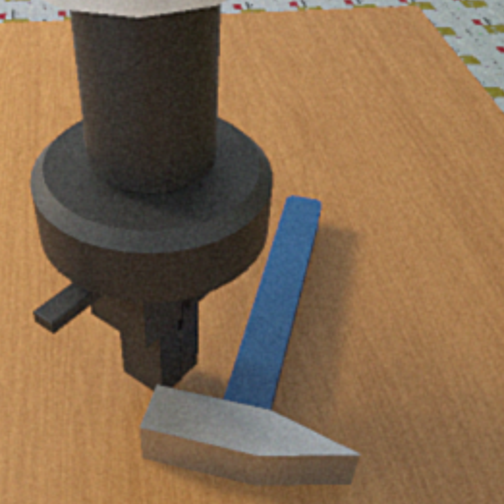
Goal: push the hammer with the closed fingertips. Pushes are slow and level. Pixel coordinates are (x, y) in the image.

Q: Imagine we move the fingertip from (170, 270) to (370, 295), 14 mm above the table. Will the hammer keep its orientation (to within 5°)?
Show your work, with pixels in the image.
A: In the image, it goes mostly right.
The center of mass is at (235, 423). Projected to the push's height, it's at (236, 418).
The push's line passes above the center of mass.
Pushing right, above the center of mass, turns it clockwise.
Answer: No.
